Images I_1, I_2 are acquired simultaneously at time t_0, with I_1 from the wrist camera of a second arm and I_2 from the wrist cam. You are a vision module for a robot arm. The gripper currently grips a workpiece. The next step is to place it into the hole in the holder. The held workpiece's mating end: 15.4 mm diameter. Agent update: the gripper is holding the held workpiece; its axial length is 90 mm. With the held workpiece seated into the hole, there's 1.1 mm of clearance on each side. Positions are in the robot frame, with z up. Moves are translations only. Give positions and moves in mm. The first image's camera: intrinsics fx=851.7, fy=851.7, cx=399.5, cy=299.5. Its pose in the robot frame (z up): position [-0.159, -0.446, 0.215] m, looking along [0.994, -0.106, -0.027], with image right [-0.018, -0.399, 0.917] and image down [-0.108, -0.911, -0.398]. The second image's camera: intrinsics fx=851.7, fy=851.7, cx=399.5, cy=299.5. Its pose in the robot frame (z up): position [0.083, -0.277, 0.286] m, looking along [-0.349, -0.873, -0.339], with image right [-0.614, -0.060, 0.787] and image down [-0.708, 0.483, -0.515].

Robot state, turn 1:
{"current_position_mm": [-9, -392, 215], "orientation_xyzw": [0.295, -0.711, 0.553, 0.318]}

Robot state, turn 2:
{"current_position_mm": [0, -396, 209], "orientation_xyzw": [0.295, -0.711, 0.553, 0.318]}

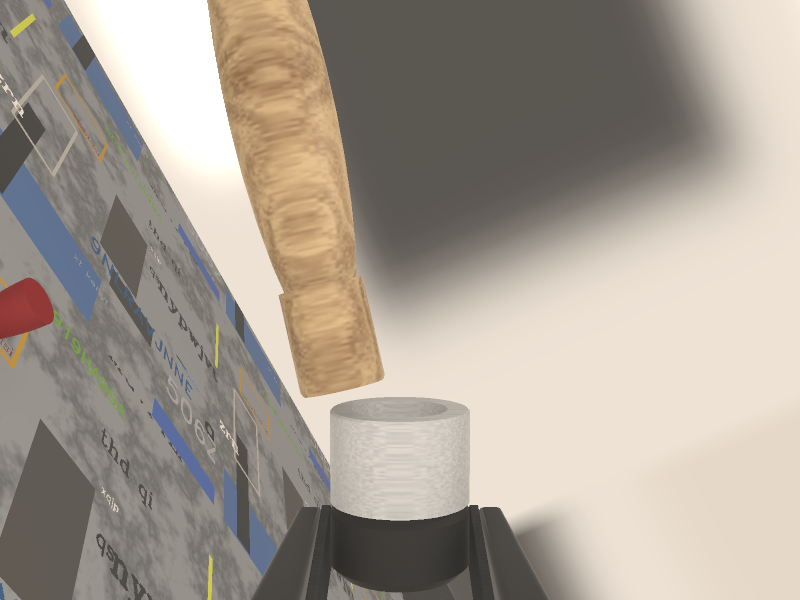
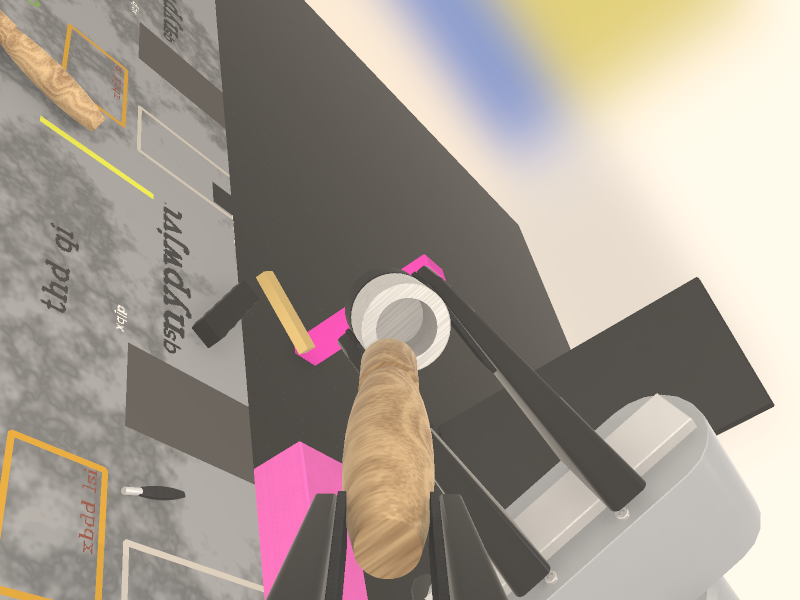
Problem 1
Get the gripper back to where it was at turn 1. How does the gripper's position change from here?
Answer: [-9, 4, 6]
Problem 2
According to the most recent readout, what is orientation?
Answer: [0.295, -0.711, 0.553, 0.318]
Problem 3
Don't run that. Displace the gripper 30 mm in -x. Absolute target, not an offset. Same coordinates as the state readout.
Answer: [-30, -396, 209]
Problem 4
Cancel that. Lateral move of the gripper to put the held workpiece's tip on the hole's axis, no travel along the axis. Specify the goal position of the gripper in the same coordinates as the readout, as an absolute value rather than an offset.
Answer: [3, -400, 218]
